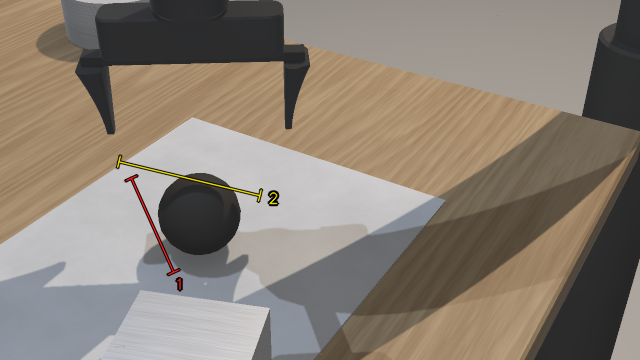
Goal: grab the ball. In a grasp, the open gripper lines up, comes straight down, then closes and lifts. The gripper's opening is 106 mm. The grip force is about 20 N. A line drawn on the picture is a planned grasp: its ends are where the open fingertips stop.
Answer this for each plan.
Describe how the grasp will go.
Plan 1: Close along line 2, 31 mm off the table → A finger catches its edge, and pushes it aside.
